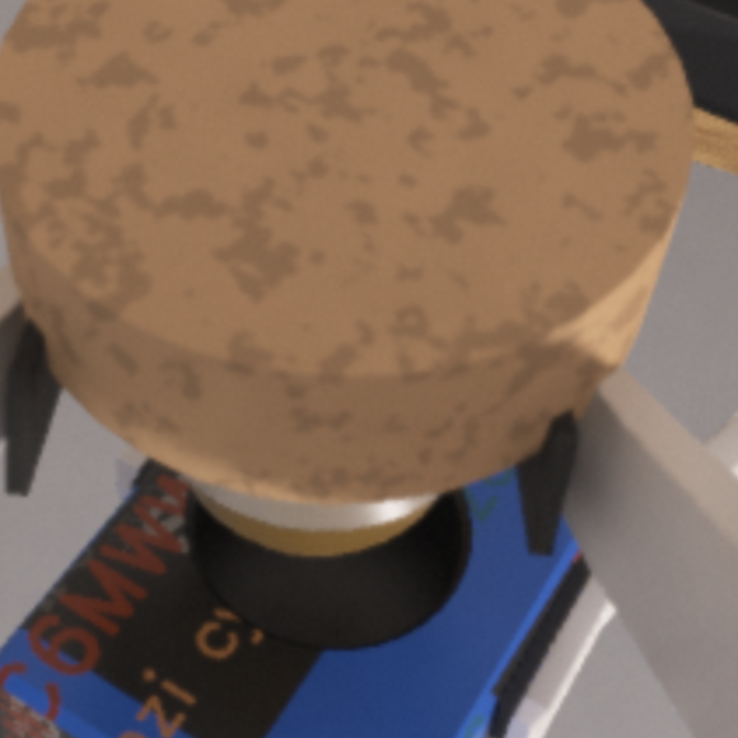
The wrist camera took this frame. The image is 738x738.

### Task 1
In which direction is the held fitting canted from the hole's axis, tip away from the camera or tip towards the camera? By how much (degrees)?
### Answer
2 degrees away
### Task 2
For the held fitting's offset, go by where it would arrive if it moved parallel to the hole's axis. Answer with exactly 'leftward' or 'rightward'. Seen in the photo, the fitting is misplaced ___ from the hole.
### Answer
leftward
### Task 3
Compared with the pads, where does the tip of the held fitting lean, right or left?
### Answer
right
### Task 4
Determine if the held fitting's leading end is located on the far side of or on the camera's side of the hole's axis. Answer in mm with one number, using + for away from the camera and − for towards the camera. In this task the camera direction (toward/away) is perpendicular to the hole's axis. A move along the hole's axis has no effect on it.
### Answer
0.0
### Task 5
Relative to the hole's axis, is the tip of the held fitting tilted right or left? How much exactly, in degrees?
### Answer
1 degree right
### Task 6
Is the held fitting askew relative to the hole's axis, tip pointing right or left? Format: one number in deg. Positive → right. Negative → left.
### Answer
1
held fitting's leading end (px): [312, 451]
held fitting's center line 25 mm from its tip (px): [322, 305]
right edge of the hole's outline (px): [463, 537]
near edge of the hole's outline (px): [313, 640]
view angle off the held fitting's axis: 32 degrees
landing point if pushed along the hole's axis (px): [305, 515]
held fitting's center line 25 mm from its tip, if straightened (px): [330, 297]
